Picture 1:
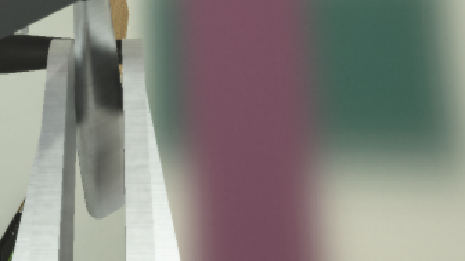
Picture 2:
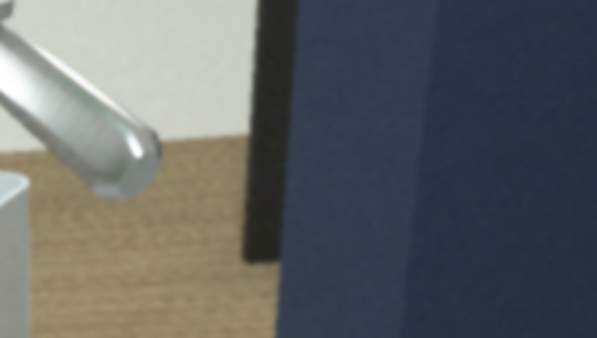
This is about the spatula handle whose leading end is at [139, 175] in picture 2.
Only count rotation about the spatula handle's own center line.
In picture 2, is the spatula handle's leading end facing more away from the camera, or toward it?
Toward

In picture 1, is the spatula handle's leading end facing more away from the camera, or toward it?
Away

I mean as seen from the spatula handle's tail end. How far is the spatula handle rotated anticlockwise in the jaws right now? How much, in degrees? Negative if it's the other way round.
30

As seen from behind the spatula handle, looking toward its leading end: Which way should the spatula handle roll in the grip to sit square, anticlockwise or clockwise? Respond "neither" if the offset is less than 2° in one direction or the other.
Clockwise
